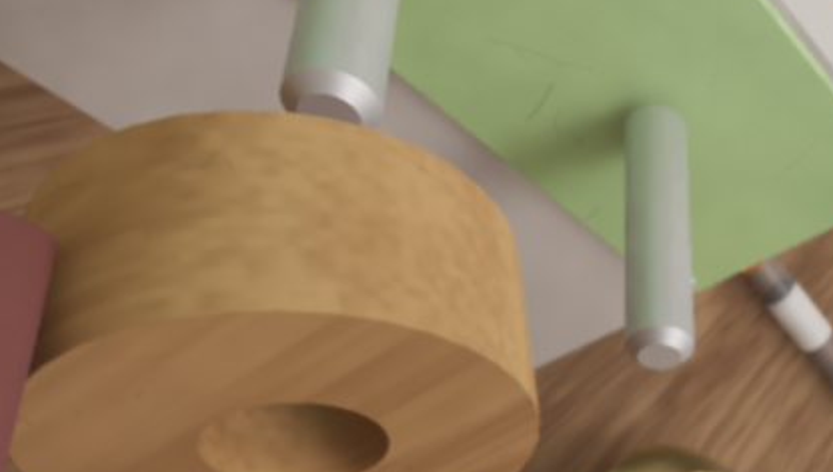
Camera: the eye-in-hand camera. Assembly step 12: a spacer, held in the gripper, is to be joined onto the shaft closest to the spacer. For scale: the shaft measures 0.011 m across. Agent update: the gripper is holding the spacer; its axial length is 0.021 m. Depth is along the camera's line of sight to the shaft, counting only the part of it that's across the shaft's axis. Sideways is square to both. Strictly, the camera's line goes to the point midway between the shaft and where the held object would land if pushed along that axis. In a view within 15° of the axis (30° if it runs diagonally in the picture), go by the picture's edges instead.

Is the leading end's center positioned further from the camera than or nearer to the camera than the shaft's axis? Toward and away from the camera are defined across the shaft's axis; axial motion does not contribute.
nearer
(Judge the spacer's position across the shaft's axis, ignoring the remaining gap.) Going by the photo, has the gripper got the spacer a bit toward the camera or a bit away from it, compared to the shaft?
A bit toward the camera, 4.4 mm.
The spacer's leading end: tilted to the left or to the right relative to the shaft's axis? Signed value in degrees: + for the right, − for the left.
-8.5
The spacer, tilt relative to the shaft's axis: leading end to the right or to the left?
left
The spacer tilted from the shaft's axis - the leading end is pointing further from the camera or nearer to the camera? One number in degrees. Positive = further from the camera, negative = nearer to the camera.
-0.4
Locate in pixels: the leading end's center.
(292, 266)
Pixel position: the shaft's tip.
(329, 116)
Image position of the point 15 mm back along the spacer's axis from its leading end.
(295, 392)
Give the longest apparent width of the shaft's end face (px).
67
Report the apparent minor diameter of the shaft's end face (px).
42
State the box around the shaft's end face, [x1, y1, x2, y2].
[296, 93, 361, 139]
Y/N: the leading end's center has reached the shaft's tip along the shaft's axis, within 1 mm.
no
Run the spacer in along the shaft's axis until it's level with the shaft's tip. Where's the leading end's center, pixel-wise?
(326, 87)
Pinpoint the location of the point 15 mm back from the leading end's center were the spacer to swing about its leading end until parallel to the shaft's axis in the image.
(269, 389)
